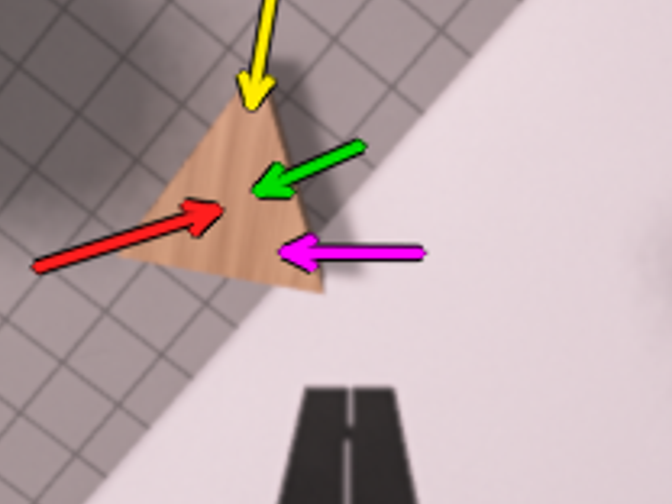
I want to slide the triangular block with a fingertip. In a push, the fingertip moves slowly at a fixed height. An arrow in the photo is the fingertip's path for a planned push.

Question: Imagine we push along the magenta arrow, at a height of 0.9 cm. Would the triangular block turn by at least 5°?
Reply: Yes
